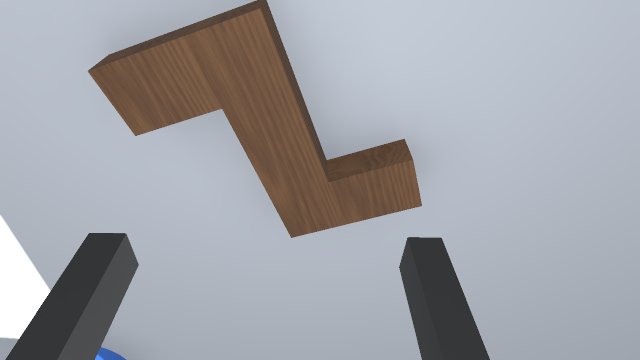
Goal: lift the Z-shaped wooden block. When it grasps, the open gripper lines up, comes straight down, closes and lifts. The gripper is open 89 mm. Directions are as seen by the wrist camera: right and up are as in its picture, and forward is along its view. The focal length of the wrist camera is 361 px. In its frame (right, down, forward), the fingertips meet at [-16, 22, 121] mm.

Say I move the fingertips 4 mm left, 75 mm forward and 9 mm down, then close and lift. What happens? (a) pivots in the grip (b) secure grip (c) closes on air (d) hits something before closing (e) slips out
c

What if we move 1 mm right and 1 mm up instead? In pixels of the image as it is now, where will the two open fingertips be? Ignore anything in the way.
[137, 242] and [403, 245]

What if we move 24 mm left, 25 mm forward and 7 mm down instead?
[107, 251] and [329, 253]

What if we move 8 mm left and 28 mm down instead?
[111, 331] and [379, 331]
